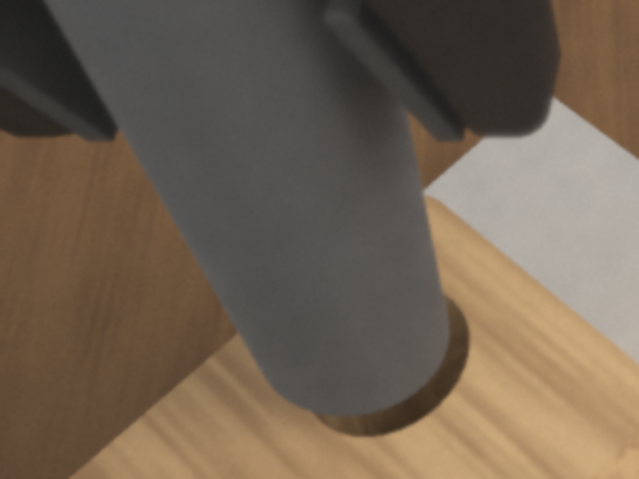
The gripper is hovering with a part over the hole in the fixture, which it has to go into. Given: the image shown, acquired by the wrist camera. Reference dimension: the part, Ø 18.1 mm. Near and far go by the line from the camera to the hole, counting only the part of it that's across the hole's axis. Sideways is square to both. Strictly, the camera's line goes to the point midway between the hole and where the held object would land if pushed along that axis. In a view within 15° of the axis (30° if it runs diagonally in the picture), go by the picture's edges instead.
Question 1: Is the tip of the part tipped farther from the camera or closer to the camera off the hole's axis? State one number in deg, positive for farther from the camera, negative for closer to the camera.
17

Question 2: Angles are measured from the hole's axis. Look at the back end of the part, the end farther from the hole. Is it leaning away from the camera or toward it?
Toward it

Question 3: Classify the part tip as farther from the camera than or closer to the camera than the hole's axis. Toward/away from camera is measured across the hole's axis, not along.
farther

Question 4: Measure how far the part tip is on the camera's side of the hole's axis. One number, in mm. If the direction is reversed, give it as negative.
-1.2

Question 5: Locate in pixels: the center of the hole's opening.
(387, 358)

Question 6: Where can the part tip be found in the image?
(357, 342)

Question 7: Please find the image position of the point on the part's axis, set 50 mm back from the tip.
(252, 59)

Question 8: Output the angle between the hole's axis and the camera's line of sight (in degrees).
38°

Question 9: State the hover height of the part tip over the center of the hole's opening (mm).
4.0 mm

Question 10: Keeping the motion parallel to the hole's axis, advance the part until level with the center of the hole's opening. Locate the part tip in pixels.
(377, 356)
